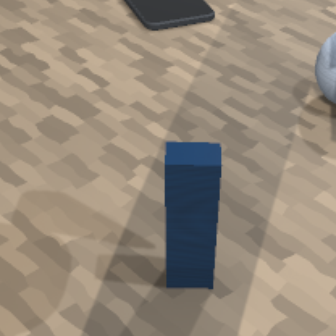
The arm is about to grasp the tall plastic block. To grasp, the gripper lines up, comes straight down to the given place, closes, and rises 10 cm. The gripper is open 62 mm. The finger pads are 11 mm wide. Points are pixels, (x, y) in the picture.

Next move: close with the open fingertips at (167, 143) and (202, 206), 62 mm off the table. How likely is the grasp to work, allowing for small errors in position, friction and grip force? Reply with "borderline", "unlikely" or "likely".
unlikely
